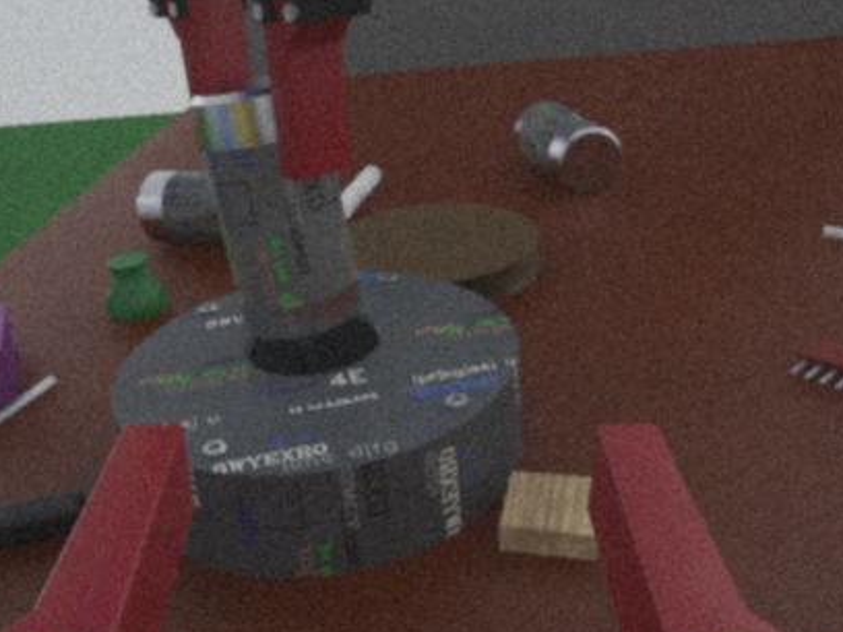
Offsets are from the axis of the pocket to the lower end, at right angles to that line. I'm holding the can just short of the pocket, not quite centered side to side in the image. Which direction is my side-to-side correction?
Rightward.
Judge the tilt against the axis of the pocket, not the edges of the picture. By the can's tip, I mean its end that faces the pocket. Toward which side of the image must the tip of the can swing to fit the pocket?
Left
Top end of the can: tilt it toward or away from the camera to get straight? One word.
toward
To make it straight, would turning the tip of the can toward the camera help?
No
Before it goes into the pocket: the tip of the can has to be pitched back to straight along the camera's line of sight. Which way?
Away from the lens
